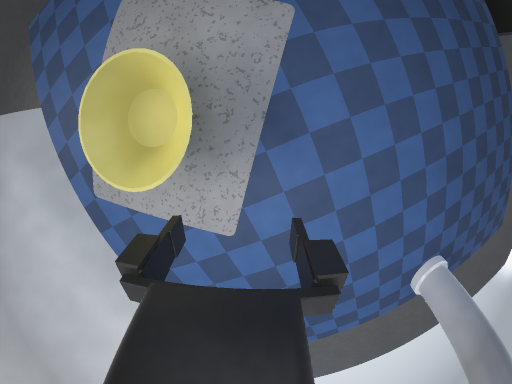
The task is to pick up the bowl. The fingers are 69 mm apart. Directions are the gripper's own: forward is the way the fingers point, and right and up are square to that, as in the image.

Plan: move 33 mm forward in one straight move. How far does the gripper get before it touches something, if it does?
All the way

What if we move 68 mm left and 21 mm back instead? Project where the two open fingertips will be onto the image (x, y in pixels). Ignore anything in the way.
(91, 236) and (174, 247)

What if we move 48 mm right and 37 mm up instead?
(257, 172) and (370, 176)

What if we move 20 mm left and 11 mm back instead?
(150, 235) and (258, 241)

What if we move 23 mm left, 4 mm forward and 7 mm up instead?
(154, 214) and (254, 217)
